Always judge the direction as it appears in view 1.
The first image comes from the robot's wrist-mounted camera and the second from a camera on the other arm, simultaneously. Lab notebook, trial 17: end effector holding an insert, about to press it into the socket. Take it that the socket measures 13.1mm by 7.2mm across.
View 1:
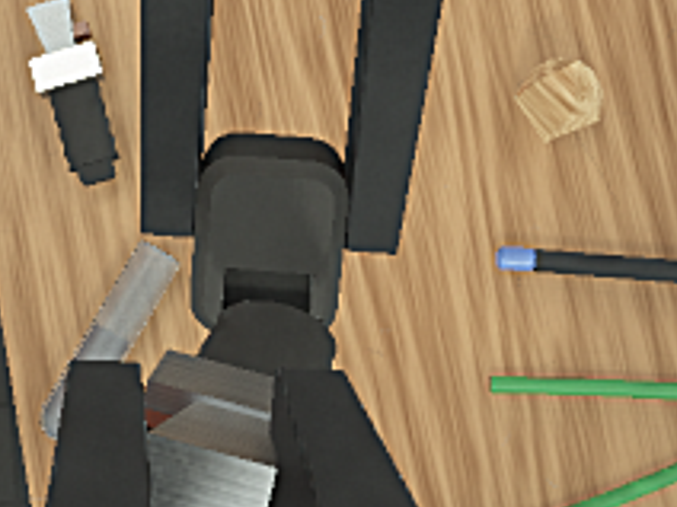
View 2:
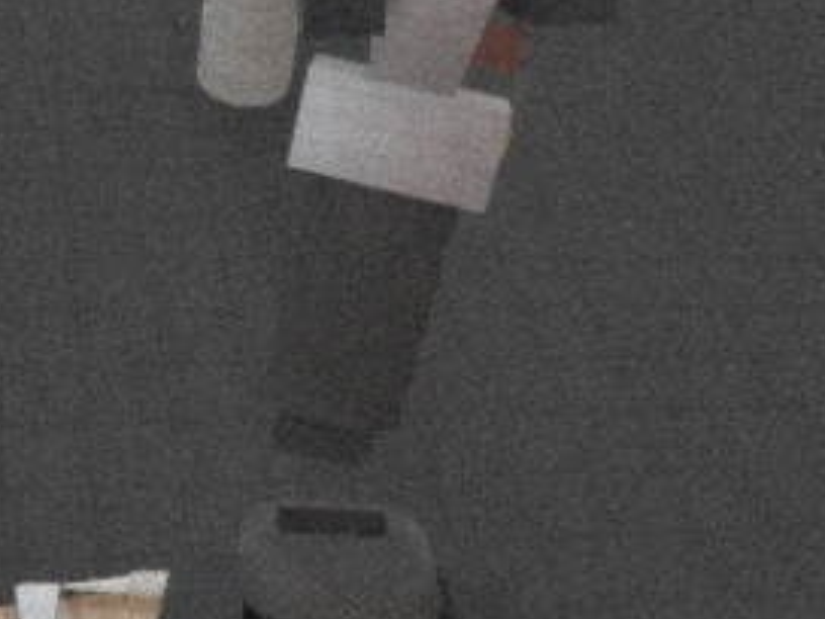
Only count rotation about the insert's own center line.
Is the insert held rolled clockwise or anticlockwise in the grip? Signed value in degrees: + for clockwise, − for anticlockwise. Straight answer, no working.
7.7
